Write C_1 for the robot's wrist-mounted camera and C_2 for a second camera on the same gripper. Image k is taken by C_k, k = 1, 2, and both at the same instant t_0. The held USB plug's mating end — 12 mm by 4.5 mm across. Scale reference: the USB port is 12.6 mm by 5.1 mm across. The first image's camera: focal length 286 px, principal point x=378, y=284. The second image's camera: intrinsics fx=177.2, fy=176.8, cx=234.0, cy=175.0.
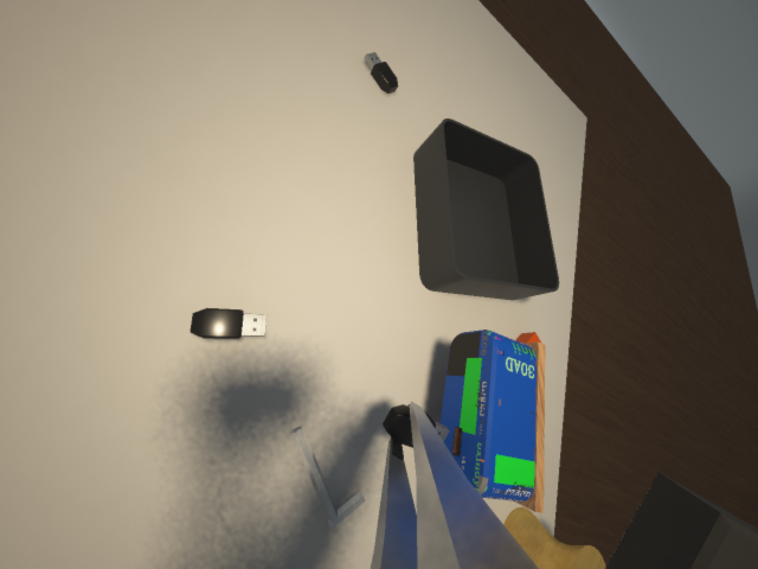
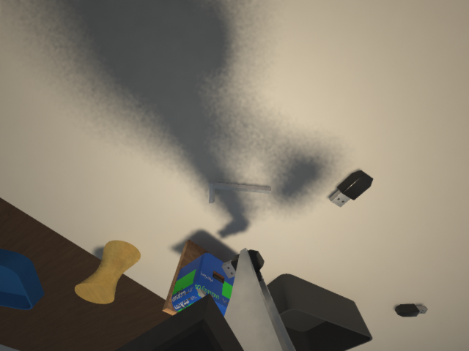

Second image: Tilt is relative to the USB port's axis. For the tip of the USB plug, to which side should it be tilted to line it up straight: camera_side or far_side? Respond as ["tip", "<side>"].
["tip", "far_side"]
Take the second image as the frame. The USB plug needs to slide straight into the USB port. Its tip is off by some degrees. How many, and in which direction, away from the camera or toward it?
2 degrees, toward the camera.
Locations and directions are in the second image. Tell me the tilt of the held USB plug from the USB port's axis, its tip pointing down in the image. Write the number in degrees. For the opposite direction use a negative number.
-7
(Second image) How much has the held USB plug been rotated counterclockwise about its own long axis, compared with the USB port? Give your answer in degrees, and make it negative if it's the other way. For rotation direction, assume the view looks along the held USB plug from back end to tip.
-25
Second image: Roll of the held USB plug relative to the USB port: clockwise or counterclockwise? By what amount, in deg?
clockwise, 25°
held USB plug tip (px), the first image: x=442, y=438
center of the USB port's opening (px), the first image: x=457, y=441
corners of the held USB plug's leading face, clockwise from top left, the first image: x=445, y=425, x=450, y=431, x=438, y=451, x=434, y=445
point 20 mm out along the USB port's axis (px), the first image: x=427, y=435
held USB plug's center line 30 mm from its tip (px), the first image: x=397, y=422
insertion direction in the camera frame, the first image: [0.87, 0.35, 0.36]
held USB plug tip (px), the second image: x=225, y=270
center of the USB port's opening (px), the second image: x=218, y=277
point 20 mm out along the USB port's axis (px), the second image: x=235, y=267
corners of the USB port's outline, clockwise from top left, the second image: x=213, y=270, x=224, y=277, x=223, y=283, x=212, y=276
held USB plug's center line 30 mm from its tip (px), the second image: x=255, y=260
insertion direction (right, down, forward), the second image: [-0.72, 0.59, 0.36]
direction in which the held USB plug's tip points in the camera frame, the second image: [-0.79, 0.48, 0.39]
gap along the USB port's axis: 9 mm
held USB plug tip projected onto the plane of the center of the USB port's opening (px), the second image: x=218, y=274
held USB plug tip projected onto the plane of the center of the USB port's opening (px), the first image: x=454, y=440
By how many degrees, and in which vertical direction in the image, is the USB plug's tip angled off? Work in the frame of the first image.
6° down
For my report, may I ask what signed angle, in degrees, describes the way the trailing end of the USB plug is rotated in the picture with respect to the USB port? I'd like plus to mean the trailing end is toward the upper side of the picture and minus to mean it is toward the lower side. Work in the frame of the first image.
+6°
